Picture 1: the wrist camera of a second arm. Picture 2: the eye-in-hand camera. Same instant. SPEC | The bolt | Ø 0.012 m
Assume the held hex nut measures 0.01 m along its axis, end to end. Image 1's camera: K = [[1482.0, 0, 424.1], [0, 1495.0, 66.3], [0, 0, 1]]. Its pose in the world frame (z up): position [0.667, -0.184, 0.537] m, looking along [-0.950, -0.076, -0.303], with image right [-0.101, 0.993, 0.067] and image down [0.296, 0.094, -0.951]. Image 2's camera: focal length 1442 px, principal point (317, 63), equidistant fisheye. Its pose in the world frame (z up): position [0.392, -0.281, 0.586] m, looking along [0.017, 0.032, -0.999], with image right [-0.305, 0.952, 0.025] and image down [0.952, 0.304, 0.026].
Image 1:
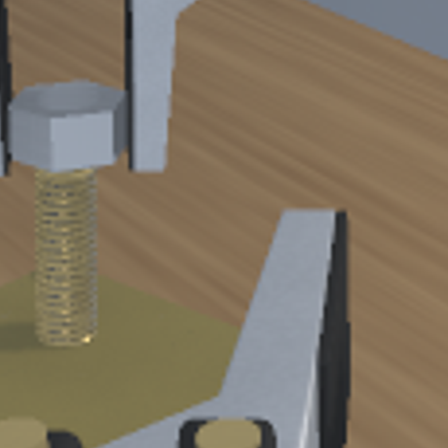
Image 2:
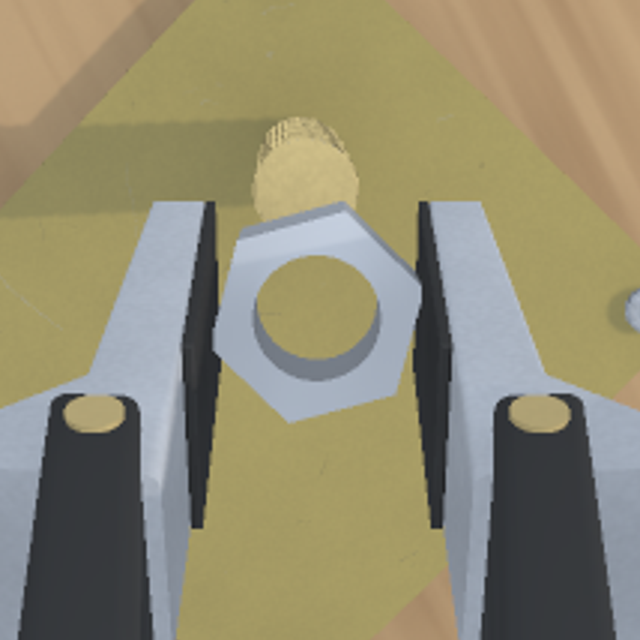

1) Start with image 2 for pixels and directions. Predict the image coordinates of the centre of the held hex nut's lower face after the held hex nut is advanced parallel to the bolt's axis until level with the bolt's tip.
(315, 289)

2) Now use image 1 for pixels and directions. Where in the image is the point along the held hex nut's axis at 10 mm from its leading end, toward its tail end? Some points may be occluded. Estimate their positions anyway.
(68, 99)

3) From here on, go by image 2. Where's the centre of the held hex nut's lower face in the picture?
(316, 300)

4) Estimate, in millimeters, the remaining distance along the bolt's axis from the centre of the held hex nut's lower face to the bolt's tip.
7 mm

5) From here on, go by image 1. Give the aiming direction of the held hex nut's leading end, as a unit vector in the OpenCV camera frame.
[-0.04, 0.95, 0.30]

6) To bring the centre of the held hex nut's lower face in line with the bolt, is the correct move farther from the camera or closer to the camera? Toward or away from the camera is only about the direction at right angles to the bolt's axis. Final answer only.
Farther

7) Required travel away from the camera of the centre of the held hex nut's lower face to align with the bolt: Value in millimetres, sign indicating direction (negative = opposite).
+11

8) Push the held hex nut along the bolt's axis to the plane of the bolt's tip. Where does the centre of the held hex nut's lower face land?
(70, 185)

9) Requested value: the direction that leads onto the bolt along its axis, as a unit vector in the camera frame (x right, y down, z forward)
[-0.07, 0.95, 0.30]

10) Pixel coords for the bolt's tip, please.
(65, 163)

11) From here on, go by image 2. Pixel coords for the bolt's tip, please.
(306, 190)

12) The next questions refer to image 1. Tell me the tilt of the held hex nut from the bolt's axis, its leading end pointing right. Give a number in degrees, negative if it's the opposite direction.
+1

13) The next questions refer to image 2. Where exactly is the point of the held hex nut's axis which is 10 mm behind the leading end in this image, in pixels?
(316, 318)

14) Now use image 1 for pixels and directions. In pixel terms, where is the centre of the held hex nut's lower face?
(70, 151)

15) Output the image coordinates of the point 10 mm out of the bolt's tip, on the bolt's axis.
(65, 114)

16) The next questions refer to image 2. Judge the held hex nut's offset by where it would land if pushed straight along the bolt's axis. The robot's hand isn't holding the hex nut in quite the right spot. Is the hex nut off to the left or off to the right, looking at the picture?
It's off to the right.

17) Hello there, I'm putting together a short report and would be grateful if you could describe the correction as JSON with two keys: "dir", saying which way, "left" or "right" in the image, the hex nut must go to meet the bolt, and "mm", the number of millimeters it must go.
{"dir": "left", "mm": 1}
